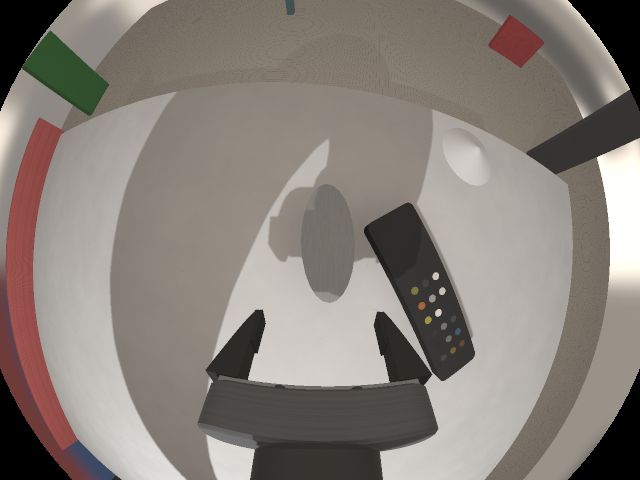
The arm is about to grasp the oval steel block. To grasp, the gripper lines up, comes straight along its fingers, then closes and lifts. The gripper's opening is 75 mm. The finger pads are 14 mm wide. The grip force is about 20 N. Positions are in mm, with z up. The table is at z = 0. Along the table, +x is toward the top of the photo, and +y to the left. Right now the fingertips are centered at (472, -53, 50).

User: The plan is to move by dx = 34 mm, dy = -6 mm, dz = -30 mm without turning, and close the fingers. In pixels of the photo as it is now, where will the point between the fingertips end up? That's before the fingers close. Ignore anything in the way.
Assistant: (327, 266)

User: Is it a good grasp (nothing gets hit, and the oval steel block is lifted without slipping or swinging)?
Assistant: Yes

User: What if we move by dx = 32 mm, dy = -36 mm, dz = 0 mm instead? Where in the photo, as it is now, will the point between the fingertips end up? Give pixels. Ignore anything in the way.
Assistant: (373, 270)

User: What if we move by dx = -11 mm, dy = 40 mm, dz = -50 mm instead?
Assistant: (275, 314)

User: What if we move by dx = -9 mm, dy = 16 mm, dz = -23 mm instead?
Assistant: (299, 321)

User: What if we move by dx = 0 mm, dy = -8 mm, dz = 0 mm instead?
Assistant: (332, 319)

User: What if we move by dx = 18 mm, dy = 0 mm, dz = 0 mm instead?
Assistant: (319, 293)
